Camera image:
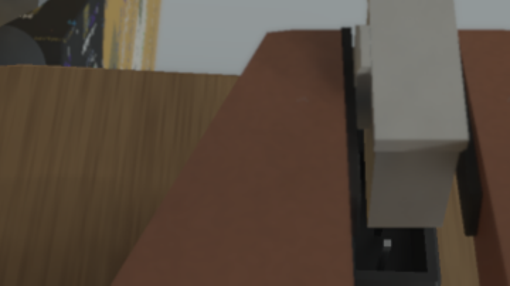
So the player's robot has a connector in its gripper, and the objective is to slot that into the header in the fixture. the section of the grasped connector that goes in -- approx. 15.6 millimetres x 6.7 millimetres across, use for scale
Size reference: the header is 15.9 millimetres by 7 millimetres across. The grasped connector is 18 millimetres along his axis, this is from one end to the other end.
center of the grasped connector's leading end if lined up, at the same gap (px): [400, 150]
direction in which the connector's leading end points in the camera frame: [0.00, 0.63, 0.78]

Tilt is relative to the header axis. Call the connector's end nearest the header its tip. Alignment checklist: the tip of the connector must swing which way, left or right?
left

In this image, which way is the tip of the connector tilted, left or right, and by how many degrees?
Right, 3.4 degrees

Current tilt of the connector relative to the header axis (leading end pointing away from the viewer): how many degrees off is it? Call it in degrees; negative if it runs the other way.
+6.1
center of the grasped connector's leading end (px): [399, 150]
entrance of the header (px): [387, 197]
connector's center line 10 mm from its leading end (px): [407, 96]

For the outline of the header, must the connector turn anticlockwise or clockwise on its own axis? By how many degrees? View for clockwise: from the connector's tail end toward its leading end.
0.0 deg
